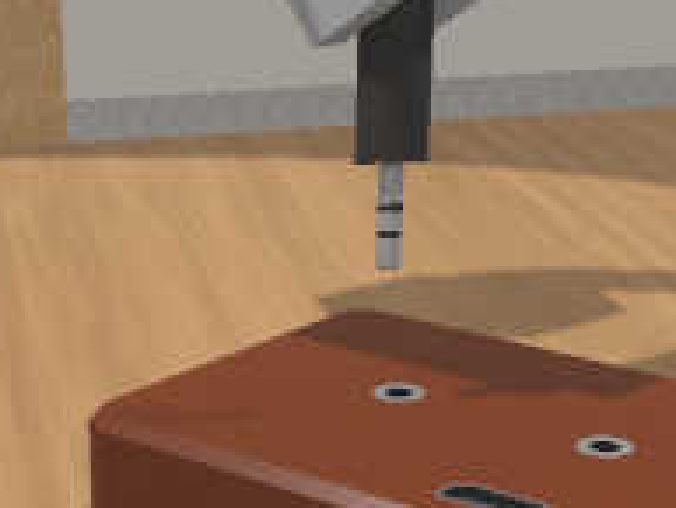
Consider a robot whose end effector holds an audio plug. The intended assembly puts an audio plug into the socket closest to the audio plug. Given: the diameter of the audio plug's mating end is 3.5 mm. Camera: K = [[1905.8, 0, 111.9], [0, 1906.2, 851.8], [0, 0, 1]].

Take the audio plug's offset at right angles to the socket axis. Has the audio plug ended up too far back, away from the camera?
No

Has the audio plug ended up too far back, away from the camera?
No

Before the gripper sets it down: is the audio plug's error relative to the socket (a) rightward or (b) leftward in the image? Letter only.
b

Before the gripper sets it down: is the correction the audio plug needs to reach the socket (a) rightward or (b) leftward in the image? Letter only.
a

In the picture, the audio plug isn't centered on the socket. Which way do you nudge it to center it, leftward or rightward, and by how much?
Rightward, 2.4 mm

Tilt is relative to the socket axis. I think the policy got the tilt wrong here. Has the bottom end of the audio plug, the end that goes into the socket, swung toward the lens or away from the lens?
toward

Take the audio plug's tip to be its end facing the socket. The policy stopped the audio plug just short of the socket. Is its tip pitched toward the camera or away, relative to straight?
Its tip is pitched toward the camera.
